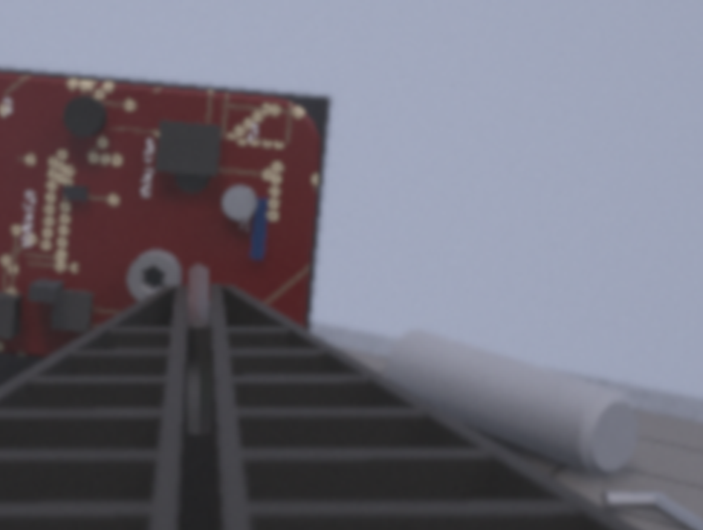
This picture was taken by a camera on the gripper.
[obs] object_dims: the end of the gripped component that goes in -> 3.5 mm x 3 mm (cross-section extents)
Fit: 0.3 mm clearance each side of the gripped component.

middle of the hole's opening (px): [152, 279]
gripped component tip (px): [198, 273]
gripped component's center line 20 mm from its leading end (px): [198, 304]
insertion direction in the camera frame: [0.10, 0.00, 0.99]
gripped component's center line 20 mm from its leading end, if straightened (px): [186, 292]
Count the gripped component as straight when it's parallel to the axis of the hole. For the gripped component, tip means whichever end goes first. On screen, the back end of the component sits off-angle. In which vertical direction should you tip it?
Up
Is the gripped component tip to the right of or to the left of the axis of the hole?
right
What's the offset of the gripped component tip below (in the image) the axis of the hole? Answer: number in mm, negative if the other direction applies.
-2
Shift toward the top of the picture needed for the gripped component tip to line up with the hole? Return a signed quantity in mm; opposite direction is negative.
-2
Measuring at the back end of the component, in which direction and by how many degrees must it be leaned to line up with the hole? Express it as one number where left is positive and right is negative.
+5°
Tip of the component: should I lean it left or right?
Right.
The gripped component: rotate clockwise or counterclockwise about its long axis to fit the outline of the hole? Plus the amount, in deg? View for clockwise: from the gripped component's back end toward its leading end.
Hard to tell from this view: somewhere between 26° clockwise and 8° counterclockwise. I'd look again from closer, or from another side.
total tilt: 7°
